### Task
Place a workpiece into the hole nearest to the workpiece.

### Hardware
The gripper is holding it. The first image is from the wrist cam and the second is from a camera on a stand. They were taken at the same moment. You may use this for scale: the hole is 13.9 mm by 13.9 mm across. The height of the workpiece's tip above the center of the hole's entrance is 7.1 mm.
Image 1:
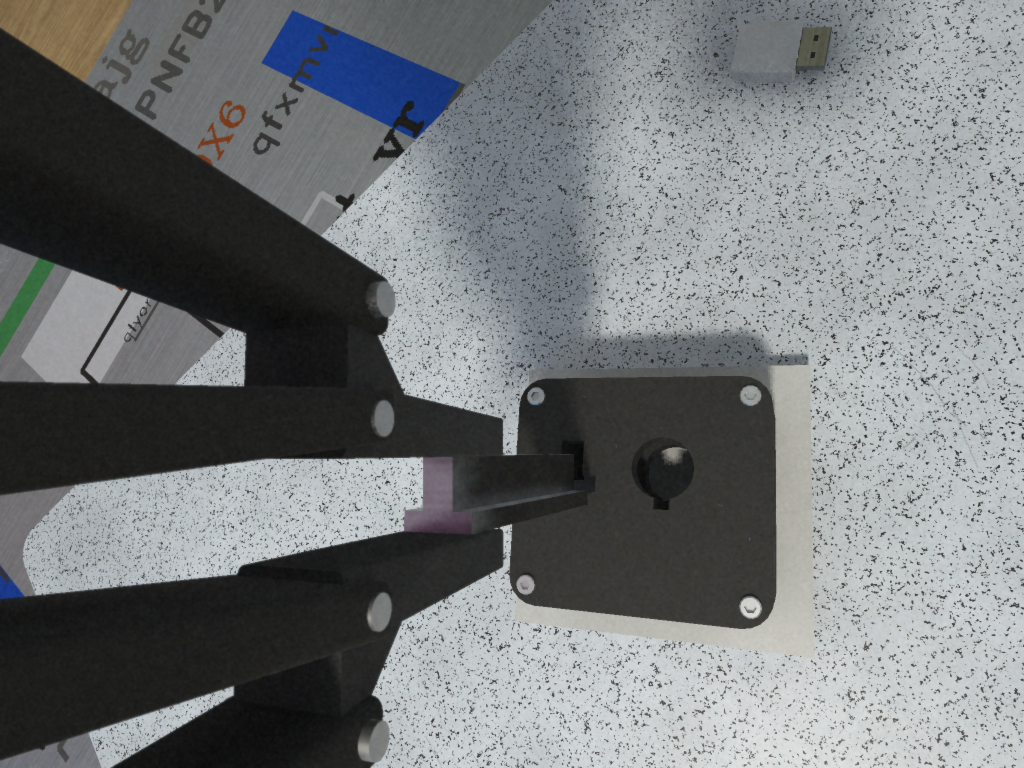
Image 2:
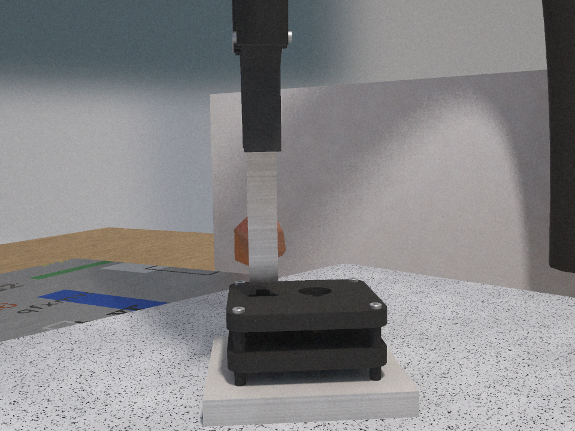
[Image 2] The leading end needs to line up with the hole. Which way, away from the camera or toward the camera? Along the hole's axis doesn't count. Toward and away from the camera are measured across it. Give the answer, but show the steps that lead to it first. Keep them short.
Image 2: leading end at (263, 280), hole at (262, 292)
Image 1: leading end at (563, 479), hole at (571, 465)
Let g be the gap along the axis, d the offset away from image 2's camera, and s the offset to the right in image 2
s ≈ 0.2 mm
In image 2 it looks 5.9 mm out along the axis: 0.97 g + 0.23 d = 5.9
In image 1 it looks 4.2 mm across the axis (down is positive): -0.98 d - 0.22 s = 4.2
Solving: g = 7.1 mm, d = -4.3 mm
So: away

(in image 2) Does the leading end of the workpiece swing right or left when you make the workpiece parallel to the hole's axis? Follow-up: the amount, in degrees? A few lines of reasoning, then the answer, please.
Leading end at (263, 280)
50 mm back along its center line: (260, 176)
If it were straight, that would be at (261, 175)
The difference has a component of 0.5 px left
At about 2.16 px/mm, that's 0.5 / 2.16 = 0.2 mm
Its back end leans asin(0.2 / 50) = 0° that way
So: 0 degrees

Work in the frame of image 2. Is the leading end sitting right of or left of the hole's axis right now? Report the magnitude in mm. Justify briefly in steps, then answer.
Leading end at (263, 280), hole at (262, 292)
Gap along the axis ≈ 7.1 mm
Pushed straight in, it lands at (263, 294)
Its miss has a component of 0.5 px right
Scale that way ≈ 2.07 px/mm
Offset = 0.5 / 2.07 = 0.2 mm
So: 0.2 mm right

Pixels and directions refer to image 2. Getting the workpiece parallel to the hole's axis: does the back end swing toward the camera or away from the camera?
away

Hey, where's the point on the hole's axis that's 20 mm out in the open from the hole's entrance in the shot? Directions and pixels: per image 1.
(548, 458)

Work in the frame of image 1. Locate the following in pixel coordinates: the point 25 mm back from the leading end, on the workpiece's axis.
(531, 482)

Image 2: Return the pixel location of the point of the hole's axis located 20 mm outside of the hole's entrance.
(262, 252)

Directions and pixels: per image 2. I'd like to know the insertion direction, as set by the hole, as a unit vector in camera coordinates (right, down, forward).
[0.01, 0.99, 0.10]

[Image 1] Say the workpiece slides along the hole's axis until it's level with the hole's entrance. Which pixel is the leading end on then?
(571, 480)

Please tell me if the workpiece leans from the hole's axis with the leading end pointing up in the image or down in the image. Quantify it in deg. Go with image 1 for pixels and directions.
6 degrees up
